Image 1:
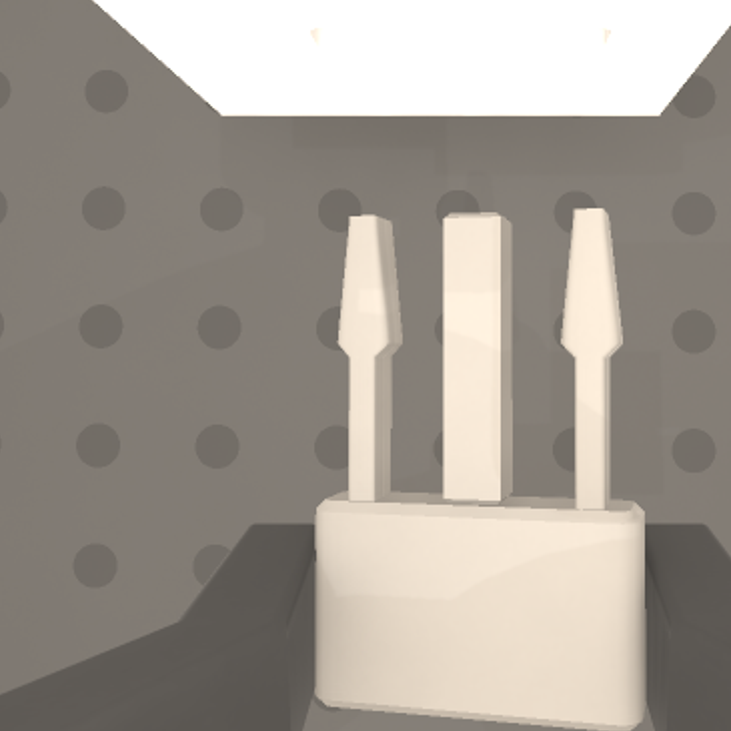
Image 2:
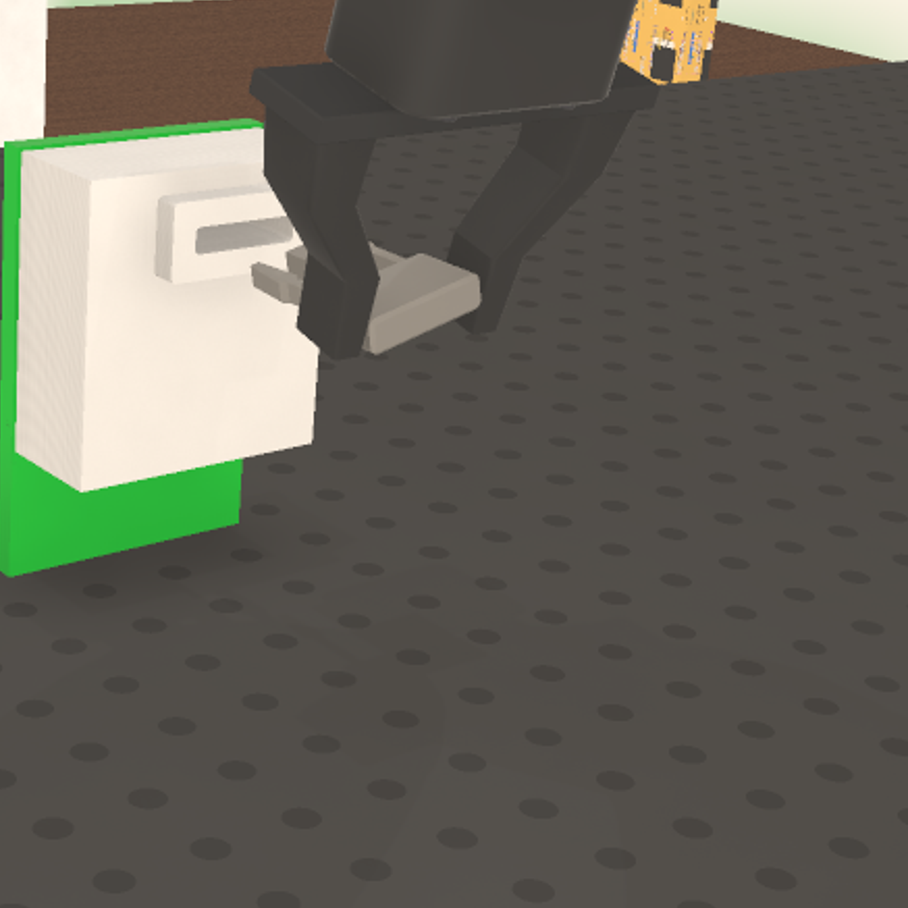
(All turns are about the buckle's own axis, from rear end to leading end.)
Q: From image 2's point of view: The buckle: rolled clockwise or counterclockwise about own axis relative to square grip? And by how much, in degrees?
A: counterclockwise, 13°
